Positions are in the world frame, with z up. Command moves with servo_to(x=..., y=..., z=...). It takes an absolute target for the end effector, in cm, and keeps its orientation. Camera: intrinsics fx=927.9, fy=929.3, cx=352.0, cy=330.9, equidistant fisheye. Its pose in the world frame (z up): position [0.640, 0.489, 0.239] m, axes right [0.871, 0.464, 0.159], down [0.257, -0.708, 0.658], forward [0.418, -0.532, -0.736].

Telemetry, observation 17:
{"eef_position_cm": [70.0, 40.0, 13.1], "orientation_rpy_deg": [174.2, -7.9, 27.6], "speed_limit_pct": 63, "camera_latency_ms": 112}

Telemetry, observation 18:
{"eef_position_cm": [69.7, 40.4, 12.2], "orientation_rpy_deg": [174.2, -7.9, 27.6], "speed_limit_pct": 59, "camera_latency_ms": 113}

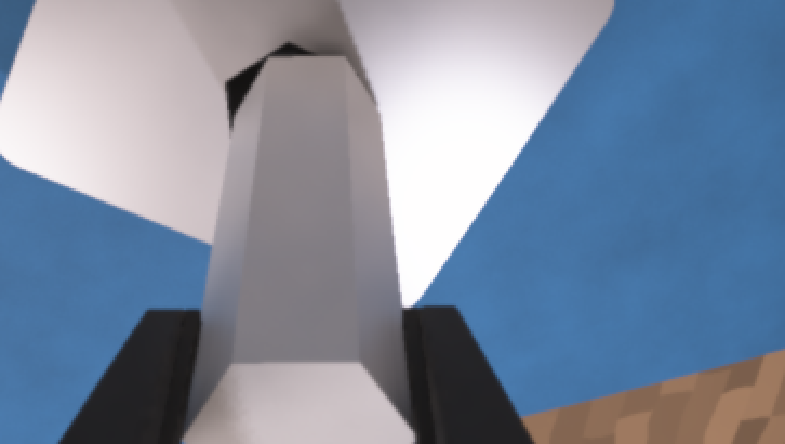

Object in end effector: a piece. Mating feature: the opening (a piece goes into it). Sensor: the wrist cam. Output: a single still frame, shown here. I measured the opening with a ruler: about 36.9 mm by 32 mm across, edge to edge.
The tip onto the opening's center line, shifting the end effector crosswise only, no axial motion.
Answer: servo_to(x=69.4, y=40.2, z=12.2)
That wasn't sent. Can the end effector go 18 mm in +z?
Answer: servo_to(x=69.7, y=40.4, z=14.0)
